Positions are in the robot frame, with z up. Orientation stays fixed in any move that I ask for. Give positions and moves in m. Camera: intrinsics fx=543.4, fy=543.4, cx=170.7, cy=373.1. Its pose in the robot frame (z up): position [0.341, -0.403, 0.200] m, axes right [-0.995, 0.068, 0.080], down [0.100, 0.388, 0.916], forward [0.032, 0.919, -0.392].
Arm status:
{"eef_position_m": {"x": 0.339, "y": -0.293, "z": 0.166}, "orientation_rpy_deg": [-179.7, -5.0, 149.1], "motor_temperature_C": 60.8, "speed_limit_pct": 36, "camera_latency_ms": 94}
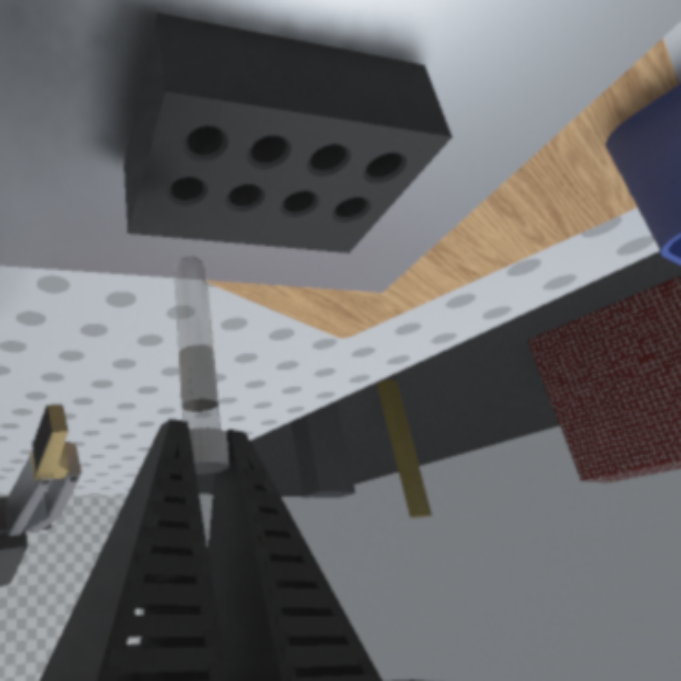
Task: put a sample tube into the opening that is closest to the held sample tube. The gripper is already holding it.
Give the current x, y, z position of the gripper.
{"x": 0.339, "y": -0.293, "z": 0.166}
